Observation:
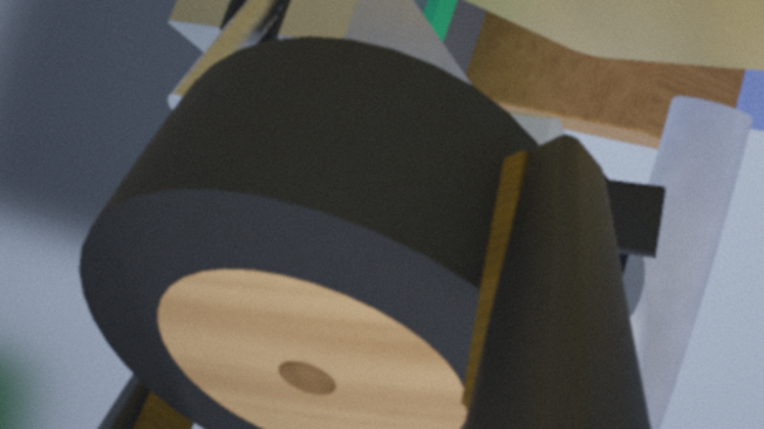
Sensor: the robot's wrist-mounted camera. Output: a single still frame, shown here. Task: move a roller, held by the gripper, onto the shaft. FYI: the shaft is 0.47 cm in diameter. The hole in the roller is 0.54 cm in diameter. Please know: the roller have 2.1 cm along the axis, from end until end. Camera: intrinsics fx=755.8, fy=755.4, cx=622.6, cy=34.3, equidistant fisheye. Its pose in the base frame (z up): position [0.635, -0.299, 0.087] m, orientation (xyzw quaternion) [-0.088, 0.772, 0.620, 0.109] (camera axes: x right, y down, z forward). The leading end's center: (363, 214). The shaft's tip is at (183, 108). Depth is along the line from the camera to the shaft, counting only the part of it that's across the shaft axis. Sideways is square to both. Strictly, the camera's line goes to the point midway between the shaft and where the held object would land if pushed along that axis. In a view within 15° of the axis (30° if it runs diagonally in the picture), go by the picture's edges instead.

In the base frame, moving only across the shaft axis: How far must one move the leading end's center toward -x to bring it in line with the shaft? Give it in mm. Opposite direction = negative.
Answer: -27
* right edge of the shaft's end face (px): (198, 120)
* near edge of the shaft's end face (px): (186, 99)
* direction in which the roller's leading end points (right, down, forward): [0.00, -0.51, 0.86]
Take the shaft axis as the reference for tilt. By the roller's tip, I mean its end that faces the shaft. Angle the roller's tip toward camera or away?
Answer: toward
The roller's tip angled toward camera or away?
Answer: away
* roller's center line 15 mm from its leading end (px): (324, 325)
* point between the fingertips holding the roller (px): (342, 259)
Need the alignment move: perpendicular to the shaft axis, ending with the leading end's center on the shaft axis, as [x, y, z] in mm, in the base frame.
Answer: [27.0, -0.7, 0.7]
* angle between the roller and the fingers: 0°
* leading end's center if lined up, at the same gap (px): (160, 139)
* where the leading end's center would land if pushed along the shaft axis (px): (381, 177)
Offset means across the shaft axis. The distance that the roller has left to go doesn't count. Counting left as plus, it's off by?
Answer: -24 mm
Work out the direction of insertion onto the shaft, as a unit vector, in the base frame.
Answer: [0.04, 0.60, -0.80]
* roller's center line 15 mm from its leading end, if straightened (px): (305, 333)
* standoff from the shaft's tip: 5 mm
